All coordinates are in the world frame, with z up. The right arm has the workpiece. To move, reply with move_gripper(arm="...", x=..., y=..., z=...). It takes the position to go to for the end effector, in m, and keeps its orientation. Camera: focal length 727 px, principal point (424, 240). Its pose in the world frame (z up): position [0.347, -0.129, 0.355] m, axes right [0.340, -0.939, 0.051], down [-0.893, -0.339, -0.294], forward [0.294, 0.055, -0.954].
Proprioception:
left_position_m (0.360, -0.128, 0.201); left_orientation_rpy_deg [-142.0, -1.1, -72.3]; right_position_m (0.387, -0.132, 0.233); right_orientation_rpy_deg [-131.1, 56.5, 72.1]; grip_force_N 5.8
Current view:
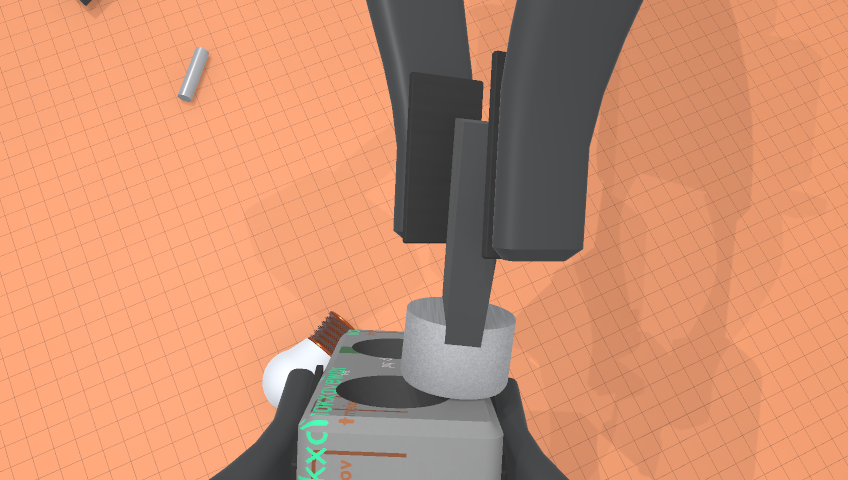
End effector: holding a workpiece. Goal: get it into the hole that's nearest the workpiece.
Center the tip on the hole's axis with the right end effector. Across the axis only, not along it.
move_gripper(arm="right", x=0.382, y=-0.122, z=0.236)
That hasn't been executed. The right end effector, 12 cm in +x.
move_gripper(arm="right", x=0.507, y=-0.132, z=0.233)
